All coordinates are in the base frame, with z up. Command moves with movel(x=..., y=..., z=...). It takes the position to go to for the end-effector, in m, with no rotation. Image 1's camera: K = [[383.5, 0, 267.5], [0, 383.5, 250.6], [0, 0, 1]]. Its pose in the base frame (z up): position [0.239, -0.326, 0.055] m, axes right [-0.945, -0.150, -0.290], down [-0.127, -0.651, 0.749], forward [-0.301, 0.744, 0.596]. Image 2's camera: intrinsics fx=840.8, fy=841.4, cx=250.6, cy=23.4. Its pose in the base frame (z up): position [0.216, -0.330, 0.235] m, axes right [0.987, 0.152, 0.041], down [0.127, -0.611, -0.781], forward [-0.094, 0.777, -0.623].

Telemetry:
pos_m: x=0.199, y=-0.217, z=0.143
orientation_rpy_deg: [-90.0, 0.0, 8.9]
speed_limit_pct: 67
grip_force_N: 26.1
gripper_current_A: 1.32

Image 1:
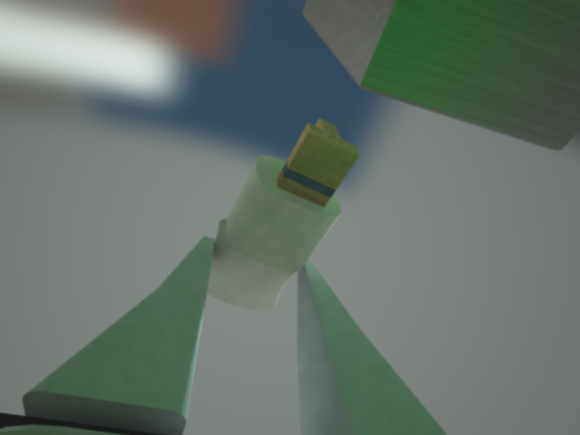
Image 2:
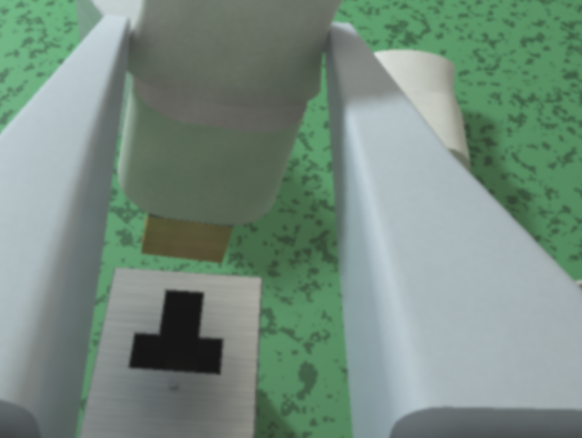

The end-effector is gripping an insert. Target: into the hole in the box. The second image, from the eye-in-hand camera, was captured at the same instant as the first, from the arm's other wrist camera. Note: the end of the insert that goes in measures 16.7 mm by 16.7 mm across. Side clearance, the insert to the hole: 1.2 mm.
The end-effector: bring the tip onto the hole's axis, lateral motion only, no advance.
movel(x=0.200, y=-0.226, z=0.143)
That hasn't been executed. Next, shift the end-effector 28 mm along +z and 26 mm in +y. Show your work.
Now at x=0.199, y=-0.217, z=0.143
Move by x=0.000, y=0.026, z=0.028
x: 0.199 + 0.000 = 0.199
y: -0.217 + 0.026 = -0.191
z: 0.143 + 0.028 = 0.171
Final answer: movel(x=0.199, y=-0.191, z=0.171)
